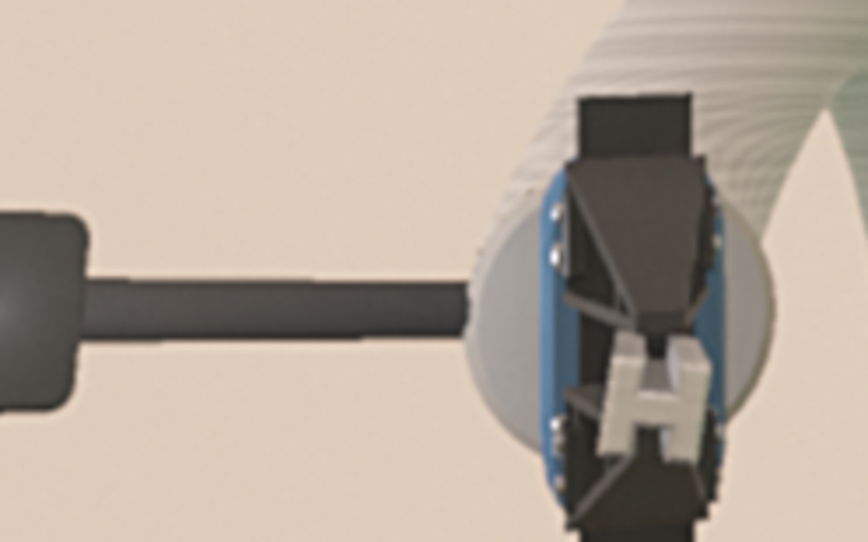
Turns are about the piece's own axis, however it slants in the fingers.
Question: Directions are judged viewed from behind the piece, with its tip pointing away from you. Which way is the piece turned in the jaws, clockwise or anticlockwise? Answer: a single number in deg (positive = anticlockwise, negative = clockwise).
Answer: 9

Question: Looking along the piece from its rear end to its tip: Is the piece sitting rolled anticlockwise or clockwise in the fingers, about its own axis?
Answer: anticlockwise
